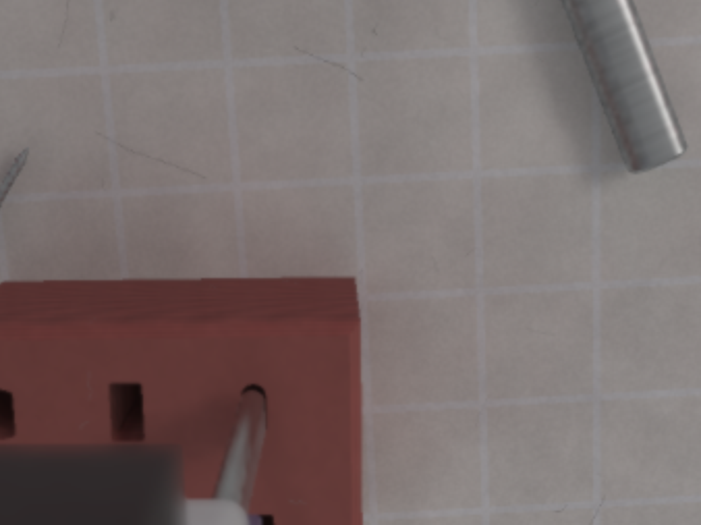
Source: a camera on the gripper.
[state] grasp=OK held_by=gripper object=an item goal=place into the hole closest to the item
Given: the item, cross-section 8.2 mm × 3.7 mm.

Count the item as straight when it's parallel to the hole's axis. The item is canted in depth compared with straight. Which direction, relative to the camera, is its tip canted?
Toward the camera
